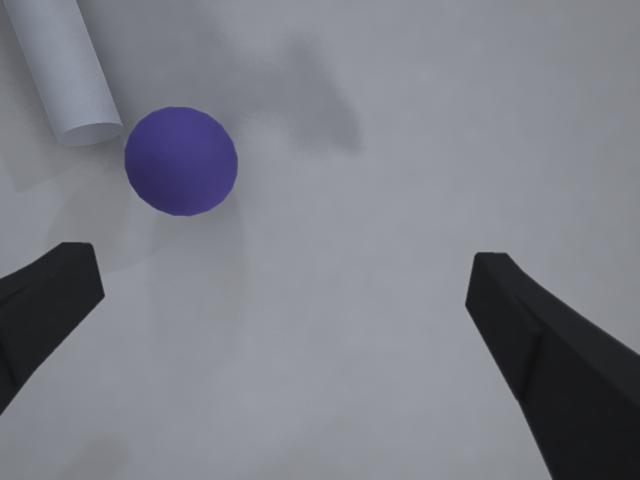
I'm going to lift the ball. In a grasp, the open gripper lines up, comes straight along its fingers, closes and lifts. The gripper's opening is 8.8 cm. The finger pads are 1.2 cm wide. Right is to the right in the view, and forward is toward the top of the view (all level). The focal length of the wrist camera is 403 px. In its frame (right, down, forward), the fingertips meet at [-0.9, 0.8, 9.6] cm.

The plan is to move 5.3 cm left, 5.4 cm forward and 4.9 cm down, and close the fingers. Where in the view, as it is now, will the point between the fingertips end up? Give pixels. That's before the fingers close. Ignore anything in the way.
[147, 100]

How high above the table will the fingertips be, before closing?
4.3 cm

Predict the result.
The fingers miss it, and close on air.
